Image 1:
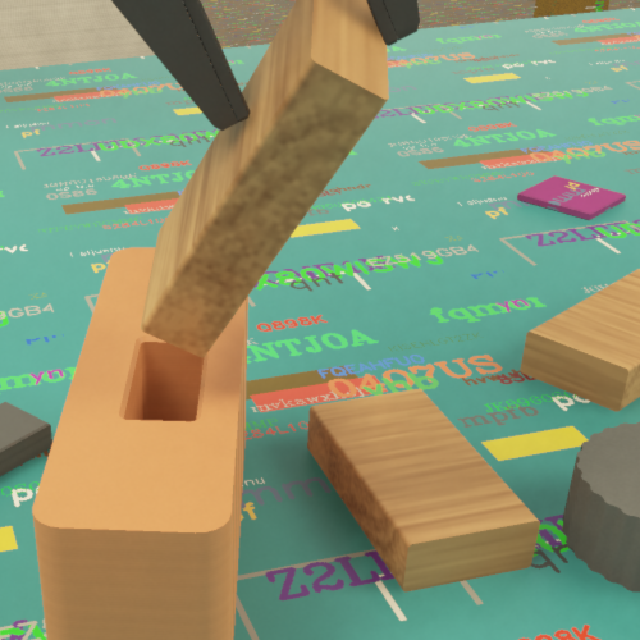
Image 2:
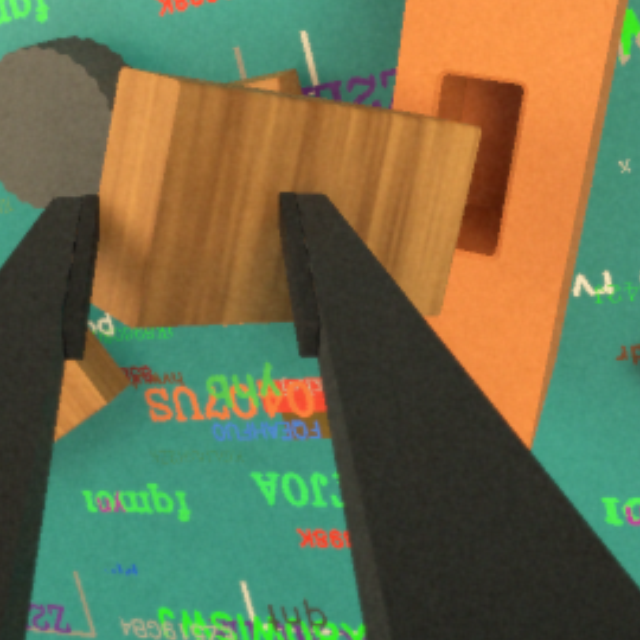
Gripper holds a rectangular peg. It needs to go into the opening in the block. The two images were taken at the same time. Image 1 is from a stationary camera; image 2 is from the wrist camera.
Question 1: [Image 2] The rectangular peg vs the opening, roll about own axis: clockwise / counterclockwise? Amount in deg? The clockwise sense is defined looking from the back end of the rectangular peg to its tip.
2° counterclockwise

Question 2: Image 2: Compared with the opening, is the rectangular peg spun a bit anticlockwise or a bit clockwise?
anticlockwise

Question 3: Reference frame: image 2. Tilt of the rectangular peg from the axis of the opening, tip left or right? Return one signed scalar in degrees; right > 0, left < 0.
27

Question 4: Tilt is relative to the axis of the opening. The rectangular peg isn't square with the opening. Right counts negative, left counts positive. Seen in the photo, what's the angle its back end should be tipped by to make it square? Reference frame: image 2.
-27°

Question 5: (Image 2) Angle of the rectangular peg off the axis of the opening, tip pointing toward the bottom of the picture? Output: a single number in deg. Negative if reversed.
14

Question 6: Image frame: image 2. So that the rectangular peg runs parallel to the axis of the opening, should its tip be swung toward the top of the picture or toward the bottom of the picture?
up

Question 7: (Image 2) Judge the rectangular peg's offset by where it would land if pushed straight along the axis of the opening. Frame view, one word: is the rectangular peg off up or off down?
down

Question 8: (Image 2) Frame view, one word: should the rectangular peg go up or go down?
up
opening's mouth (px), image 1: (166, 376)
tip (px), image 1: (181, 291)
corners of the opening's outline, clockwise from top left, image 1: (140, 337), (205, 339), (195, 419), (122, 417)
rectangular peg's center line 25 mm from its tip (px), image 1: (236, 206)
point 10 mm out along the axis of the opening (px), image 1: (165, 336)
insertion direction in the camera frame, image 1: [0.03, 0.82, 0.58]
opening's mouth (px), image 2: (468, 167)
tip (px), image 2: (427, 213)
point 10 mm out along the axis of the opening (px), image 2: (458, 181)
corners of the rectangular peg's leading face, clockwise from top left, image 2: (416, 112), (482, 126), (439, 318), (377, 292)
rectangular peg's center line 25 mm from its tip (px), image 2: (332, 207)
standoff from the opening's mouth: 18.5 mm
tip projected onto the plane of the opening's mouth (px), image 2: (448, 186)
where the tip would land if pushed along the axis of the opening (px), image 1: (182, 366)
